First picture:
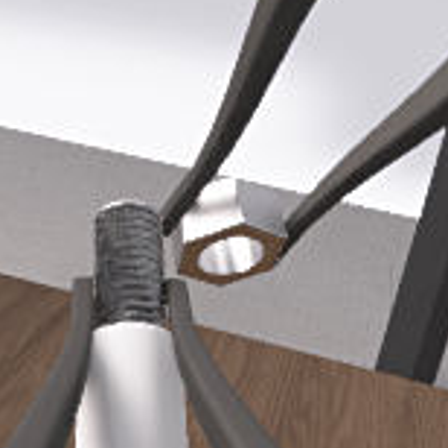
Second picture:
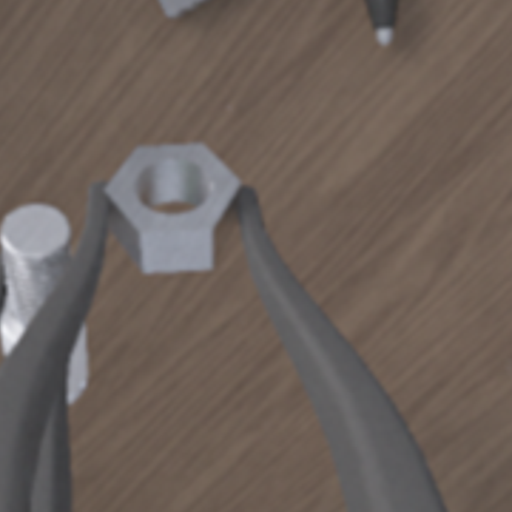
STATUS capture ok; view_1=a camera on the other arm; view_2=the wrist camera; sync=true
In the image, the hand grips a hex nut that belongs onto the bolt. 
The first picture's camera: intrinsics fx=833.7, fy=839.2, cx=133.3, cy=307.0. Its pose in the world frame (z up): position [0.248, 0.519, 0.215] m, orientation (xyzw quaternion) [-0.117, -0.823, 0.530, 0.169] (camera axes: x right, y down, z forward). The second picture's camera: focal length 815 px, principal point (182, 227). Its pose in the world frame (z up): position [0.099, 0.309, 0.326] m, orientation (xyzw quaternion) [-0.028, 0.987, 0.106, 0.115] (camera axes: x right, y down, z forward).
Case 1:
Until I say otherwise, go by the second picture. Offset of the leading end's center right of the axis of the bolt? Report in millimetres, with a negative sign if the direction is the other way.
31.3

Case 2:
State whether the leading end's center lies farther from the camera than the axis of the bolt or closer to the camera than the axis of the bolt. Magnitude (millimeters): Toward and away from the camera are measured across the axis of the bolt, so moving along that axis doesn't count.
0.1 mm farther

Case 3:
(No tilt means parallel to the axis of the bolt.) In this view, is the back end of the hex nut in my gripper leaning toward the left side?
Yes
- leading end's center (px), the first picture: (231, 256)
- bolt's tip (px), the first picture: (128, 219)
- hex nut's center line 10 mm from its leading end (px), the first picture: (224, 224)
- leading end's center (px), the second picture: (174, 227)
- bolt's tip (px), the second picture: (35, 229)
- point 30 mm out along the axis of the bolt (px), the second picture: (27, 133)
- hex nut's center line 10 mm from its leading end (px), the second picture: (173, 197)
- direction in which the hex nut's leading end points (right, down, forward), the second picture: [0.02, 0.66, 0.75]
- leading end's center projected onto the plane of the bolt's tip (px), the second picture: (173, 231)
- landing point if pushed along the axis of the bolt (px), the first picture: (231, 261)

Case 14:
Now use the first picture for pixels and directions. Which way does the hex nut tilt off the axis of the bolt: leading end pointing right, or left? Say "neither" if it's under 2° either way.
right

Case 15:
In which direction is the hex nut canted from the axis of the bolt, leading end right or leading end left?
right

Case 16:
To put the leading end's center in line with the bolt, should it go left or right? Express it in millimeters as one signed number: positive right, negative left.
-24.2
